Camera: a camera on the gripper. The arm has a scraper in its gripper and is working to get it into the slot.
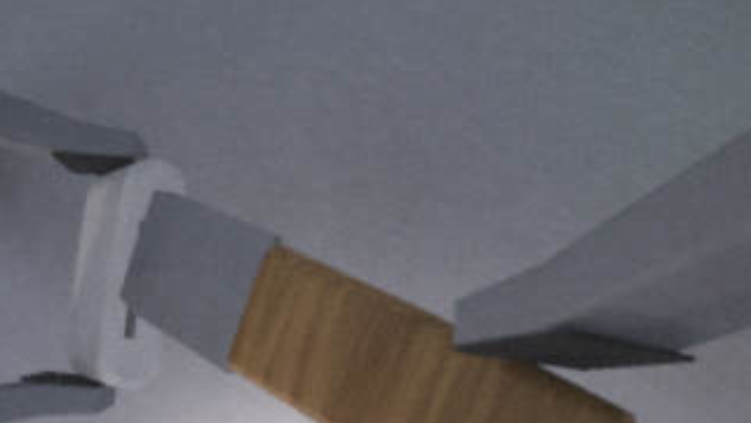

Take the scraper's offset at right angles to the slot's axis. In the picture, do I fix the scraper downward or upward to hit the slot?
Fix it downward in the picture.

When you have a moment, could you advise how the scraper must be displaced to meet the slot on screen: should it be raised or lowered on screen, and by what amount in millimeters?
Lowered, 7.6 mm

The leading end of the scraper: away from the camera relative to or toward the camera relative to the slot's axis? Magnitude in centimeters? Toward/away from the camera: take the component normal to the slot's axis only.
Toward, 0.36 cm

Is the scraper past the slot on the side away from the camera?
No

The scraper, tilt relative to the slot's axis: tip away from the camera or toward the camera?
Toward

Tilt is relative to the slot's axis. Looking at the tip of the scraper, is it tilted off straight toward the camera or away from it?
Toward

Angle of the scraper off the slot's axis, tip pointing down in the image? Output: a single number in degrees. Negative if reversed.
-18

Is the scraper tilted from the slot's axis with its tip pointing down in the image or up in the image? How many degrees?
Up, 18 degrees

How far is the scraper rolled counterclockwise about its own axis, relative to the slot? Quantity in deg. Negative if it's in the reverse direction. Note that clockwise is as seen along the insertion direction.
-3

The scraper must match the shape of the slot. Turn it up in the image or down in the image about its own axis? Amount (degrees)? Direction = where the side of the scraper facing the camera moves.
Down, 3 degrees
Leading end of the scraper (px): (136, 244)
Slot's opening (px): (136, 279)
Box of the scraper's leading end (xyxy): [118, 190, 156, 296]
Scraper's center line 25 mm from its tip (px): (205, 279)
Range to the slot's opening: 17.5 cm
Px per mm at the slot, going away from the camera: 4.1
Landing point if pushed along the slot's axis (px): (121, 246)
